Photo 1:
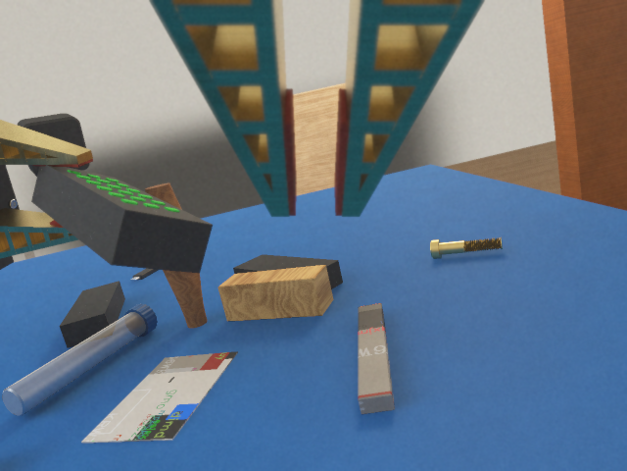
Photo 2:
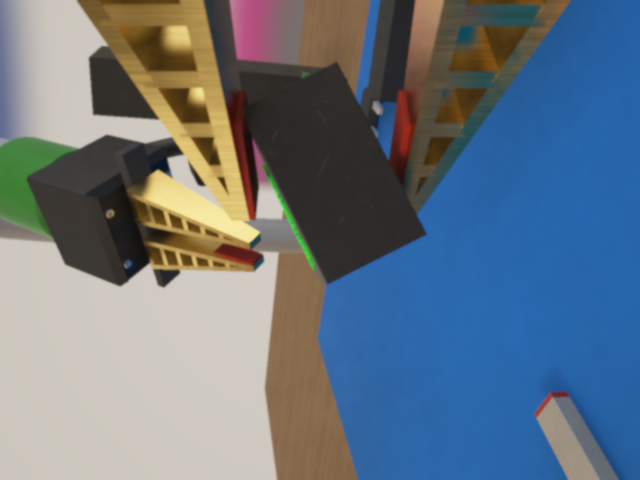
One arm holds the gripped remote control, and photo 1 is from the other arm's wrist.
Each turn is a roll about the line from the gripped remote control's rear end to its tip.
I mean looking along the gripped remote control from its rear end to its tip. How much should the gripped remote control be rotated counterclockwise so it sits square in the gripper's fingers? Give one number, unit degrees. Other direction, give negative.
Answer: -27
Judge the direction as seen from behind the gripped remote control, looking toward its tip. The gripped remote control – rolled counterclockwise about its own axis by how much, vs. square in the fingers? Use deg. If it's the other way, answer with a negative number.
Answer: 27
